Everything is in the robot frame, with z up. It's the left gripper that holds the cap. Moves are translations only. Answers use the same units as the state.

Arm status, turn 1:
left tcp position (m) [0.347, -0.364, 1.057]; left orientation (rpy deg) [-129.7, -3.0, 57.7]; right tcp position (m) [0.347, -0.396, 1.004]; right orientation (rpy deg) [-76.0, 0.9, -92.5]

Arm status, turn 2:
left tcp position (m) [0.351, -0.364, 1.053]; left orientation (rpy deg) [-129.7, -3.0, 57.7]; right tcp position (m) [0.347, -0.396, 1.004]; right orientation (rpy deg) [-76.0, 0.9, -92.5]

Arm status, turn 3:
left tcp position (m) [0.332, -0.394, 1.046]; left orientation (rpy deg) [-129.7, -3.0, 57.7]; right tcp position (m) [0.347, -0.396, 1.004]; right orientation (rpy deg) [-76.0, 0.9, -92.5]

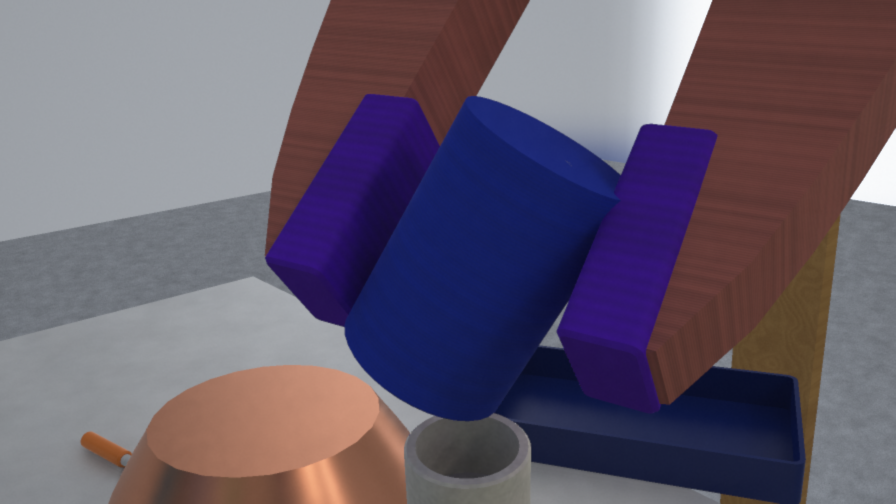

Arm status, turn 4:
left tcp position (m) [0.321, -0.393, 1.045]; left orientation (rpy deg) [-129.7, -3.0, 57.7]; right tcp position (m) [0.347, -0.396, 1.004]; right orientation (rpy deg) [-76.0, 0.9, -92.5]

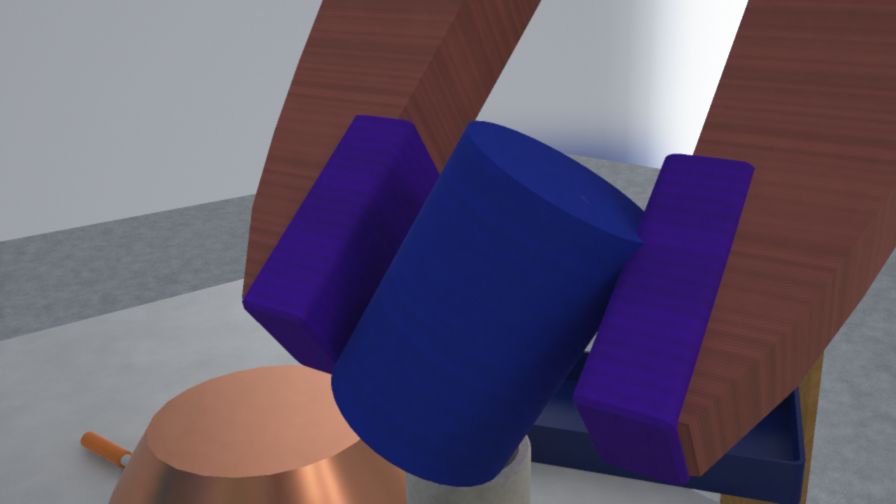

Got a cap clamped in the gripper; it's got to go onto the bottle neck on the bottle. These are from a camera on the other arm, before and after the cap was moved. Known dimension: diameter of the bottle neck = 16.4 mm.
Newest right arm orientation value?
[-76.0, 0.9, -92.5]
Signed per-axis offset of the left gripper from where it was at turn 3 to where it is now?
[-0.011, 0.001, -0.001]
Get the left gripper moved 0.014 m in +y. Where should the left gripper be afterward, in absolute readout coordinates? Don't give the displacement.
[0.321, -0.379, 1.045]
